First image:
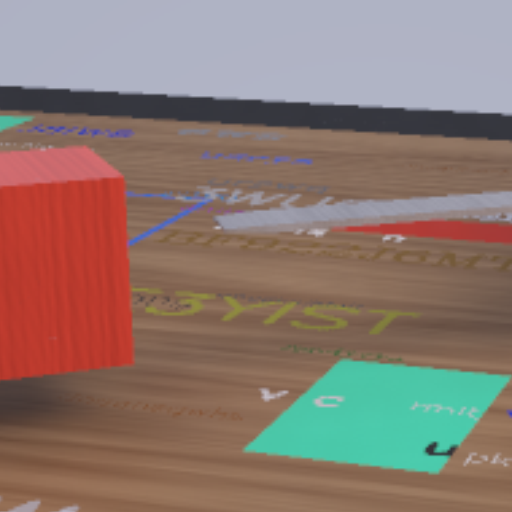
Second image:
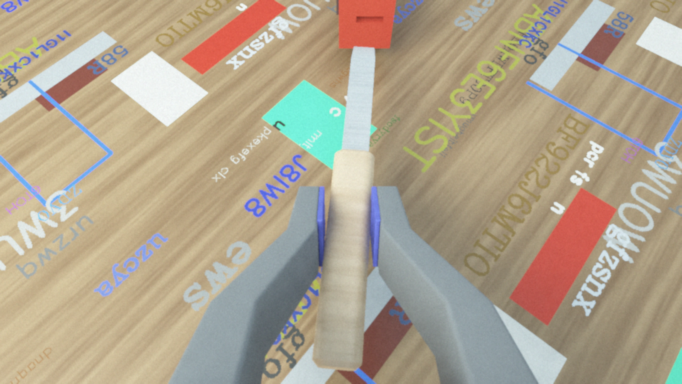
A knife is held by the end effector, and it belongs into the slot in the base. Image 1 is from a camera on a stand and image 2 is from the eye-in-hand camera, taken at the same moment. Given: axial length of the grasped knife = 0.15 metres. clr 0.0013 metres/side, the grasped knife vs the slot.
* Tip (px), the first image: (219, 225)
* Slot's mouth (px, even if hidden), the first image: (105, 233)
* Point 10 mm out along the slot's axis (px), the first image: (159, 228)
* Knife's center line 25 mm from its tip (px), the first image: (350, 214)
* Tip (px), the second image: (364, 47)
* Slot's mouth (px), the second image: (369, 19)
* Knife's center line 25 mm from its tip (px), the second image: (360, 86)
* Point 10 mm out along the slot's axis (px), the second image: (370, 33)
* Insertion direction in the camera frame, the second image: [0.00, -0.89, 0.45]
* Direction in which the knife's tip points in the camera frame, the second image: [0.09, -0.89, 0.46]
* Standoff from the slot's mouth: 20.3 mm
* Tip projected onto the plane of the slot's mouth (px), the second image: (363, 18)
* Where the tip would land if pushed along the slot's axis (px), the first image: (110, 235)
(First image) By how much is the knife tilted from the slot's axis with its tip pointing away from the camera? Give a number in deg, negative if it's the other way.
+5.0
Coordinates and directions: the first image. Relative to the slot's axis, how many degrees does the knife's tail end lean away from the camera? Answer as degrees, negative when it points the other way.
-5.0
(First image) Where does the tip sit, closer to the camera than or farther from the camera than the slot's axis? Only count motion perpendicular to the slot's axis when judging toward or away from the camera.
Closer
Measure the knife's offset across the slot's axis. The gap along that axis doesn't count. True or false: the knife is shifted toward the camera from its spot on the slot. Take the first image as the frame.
True
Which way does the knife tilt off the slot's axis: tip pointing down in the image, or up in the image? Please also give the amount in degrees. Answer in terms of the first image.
0.8° up
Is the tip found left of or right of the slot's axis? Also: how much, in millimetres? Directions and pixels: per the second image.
3.4 mm left
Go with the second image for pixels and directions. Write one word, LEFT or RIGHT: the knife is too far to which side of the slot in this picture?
LEFT
